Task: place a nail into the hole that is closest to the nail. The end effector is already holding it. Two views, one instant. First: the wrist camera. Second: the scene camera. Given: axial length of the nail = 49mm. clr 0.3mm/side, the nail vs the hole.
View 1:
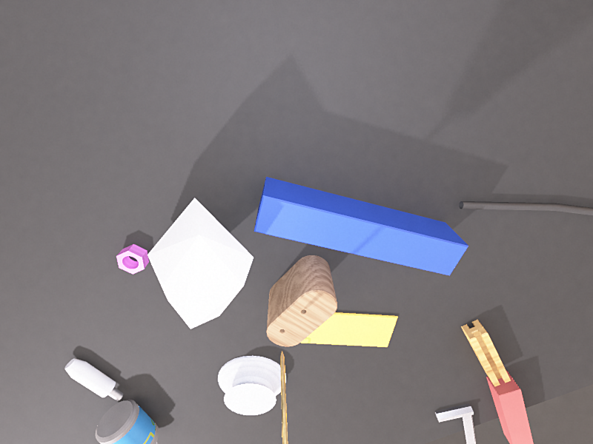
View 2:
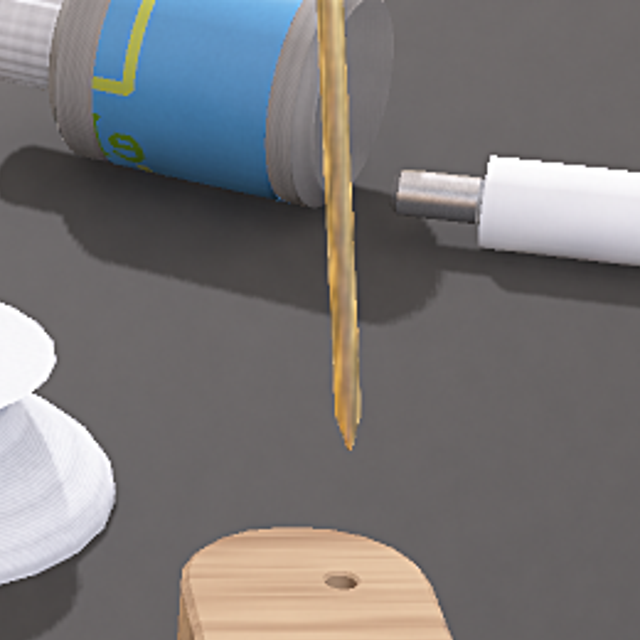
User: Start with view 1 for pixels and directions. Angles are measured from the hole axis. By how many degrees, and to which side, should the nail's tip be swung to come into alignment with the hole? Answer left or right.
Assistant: 2 degrees, right
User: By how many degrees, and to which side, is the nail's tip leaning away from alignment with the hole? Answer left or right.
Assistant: 2 degrees, left
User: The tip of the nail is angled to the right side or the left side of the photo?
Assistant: It is angled to the left side.
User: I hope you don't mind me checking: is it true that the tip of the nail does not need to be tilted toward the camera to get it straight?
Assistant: Yes
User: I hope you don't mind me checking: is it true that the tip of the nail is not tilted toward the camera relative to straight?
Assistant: No
